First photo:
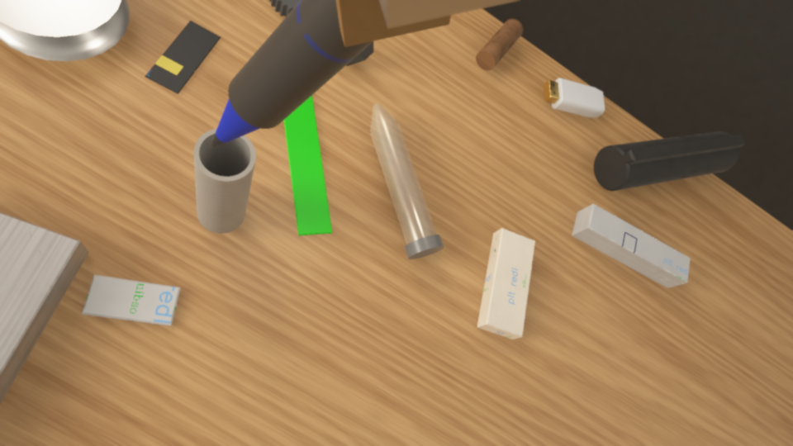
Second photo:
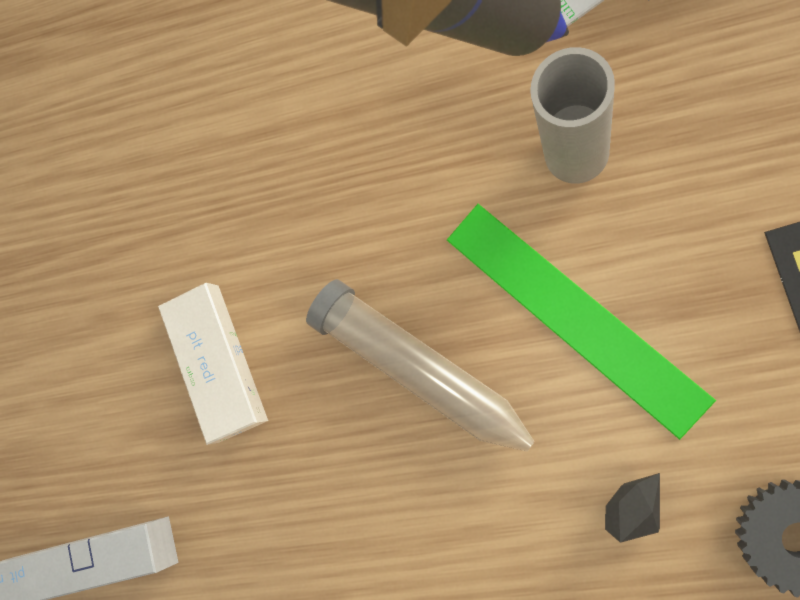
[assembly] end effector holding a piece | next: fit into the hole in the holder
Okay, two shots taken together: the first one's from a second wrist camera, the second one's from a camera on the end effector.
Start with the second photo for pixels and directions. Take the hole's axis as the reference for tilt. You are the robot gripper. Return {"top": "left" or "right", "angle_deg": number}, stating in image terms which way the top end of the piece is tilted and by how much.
{"top": "left", "angle_deg": 16}
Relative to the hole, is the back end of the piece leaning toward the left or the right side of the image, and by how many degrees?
Toward the left side, 16 degrees
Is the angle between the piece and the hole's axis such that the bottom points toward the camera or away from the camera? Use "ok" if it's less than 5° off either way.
away
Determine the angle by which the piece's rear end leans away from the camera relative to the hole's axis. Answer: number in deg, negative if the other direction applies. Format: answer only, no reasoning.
-14
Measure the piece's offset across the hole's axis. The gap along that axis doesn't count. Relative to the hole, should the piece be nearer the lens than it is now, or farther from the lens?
Nearer
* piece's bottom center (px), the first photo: [213, 144]
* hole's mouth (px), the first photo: [225, 154]
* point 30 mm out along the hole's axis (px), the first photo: [228, 109]
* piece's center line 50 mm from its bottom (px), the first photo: [294, 63]
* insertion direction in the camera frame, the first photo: [-0.33, 0.33, 0.89]
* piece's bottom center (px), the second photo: [565, 32]
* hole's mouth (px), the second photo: [572, 87]
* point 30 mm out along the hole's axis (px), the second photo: [568, 35]
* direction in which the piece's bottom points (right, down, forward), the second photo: [0.49, -0.17, 0.85]
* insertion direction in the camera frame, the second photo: [0.25, 0.09, 0.96]
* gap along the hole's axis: 17.1 mm
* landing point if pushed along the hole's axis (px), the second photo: [567, 61]
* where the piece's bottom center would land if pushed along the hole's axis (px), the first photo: [213, 167]
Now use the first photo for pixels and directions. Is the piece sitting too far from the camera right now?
No
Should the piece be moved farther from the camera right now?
Yes
